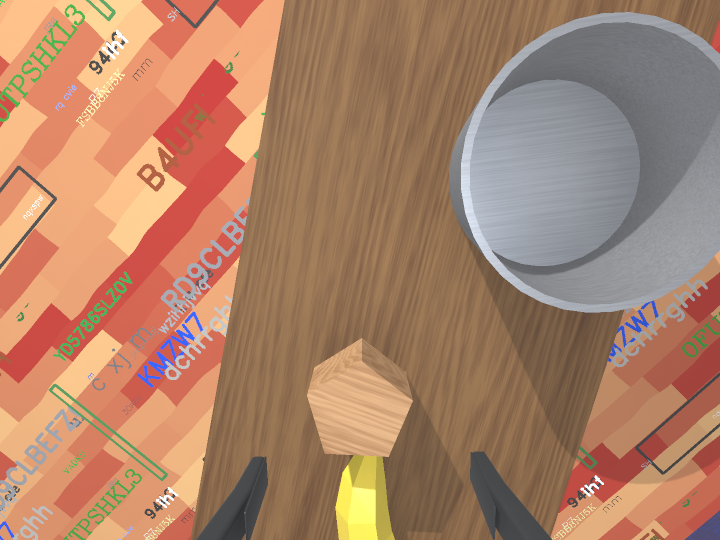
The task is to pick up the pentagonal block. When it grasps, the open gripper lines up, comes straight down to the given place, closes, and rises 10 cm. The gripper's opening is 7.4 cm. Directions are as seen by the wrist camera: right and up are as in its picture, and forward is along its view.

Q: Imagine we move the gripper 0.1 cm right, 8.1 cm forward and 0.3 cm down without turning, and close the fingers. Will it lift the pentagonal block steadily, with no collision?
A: Yes.

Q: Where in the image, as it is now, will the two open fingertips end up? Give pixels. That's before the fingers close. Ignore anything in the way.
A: [300, 410] and [436, 406]

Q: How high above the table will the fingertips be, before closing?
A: 1.6 cm

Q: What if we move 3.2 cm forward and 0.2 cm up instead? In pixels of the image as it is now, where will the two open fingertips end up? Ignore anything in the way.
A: [282, 434] and [452, 430]
